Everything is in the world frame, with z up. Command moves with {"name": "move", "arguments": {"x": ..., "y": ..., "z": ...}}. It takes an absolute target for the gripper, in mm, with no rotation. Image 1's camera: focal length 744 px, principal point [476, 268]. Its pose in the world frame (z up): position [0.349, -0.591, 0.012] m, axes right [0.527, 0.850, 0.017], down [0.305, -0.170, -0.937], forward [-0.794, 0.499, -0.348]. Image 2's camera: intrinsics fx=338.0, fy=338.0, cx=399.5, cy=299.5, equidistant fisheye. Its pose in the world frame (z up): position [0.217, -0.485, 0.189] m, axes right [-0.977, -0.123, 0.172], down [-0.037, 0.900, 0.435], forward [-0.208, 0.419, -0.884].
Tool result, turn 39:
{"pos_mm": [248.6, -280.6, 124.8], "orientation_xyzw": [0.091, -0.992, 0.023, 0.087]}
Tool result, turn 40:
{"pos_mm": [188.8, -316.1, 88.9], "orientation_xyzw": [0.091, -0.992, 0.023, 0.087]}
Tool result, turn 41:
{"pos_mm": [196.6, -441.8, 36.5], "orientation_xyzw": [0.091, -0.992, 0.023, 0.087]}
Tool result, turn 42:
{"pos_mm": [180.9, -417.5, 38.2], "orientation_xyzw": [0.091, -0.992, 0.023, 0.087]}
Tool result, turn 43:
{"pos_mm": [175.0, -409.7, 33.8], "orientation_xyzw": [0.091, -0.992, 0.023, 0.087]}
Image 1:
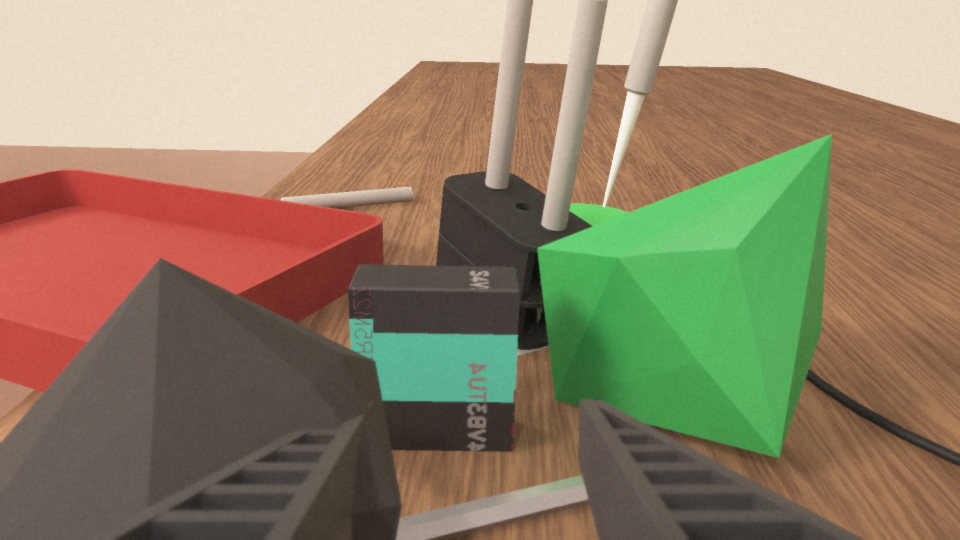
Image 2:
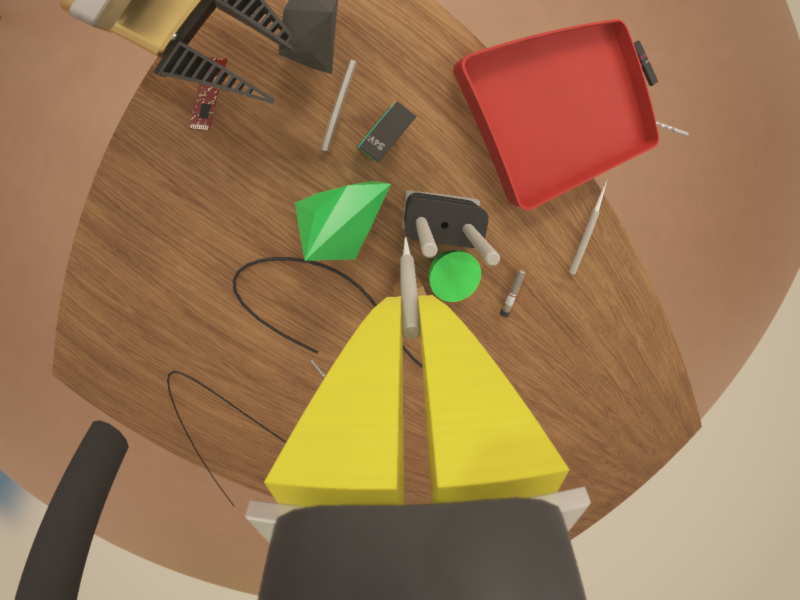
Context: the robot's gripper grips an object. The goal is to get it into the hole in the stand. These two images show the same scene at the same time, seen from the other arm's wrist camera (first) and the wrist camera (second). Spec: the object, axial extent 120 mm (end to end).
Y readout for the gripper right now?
-409.7
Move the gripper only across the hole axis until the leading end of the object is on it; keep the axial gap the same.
{"name": "move", "arguments": {"x": 145.1, "y": -421.1, "z": 39.0}}
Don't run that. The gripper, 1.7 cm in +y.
{"name": "move", "arguments": {"x": 175.0, "y": -392.7, "z": 33.8}}
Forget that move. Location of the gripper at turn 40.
[188.8, -316.1, 88.9]
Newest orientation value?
[0.091, -0.992, 0.023, 0.087]
